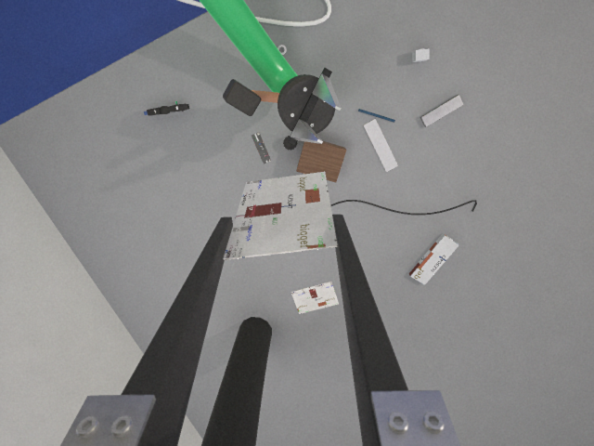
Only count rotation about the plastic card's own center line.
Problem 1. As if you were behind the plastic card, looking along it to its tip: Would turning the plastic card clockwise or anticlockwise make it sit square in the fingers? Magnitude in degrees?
Clockwise, 7°
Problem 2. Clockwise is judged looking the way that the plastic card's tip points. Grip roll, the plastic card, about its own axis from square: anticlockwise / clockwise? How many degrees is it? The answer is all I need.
Anticlockwise, 7°
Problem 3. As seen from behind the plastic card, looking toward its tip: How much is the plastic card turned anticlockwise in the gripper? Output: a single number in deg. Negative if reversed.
7
